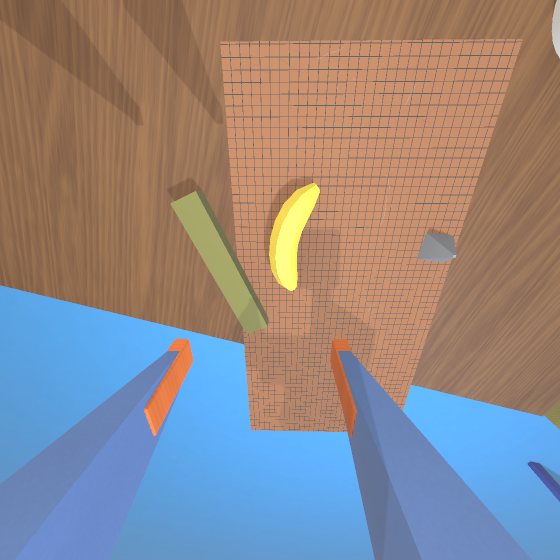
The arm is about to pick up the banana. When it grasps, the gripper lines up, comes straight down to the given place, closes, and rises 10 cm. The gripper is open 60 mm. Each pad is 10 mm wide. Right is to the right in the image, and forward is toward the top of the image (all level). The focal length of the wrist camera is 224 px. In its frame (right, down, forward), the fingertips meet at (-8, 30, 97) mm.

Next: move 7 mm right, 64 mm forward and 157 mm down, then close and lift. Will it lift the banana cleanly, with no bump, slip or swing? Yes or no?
No

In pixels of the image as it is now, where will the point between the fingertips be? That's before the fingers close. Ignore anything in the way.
(281, 184)

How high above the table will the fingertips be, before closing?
16 mm

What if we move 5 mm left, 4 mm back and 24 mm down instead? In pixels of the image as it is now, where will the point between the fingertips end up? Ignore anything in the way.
(256, 326)

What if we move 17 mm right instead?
(301, 350)

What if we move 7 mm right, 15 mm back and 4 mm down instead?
(277, 369)
